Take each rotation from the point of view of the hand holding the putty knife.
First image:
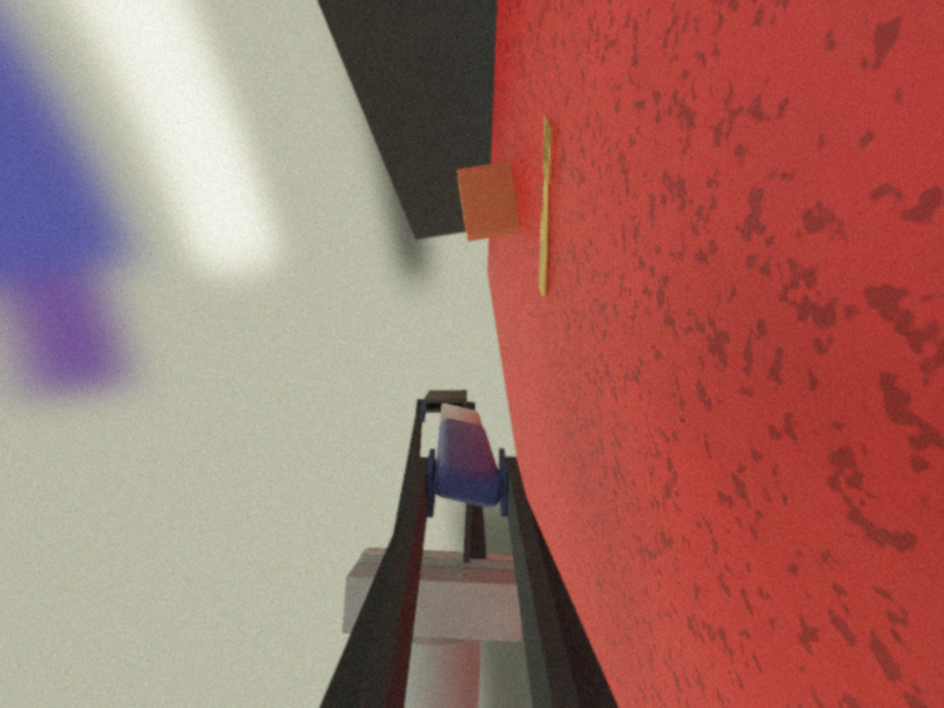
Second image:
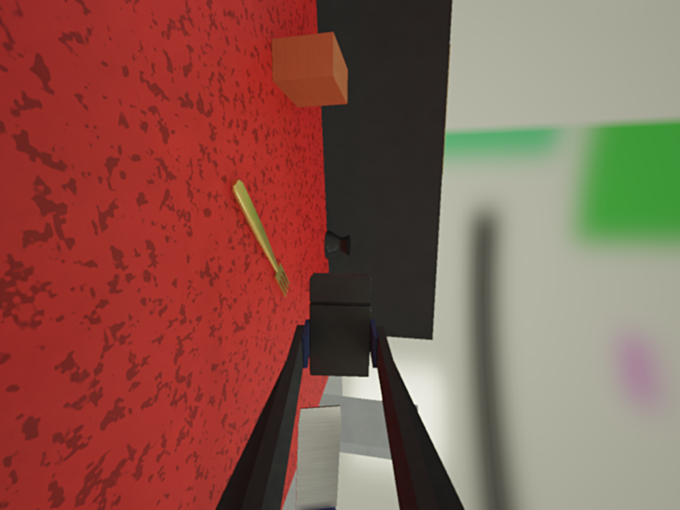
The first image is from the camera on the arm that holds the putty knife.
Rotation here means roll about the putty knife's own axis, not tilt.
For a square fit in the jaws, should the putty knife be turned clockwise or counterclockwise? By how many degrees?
Counterclockwise, 14 deg

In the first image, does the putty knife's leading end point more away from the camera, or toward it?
Away
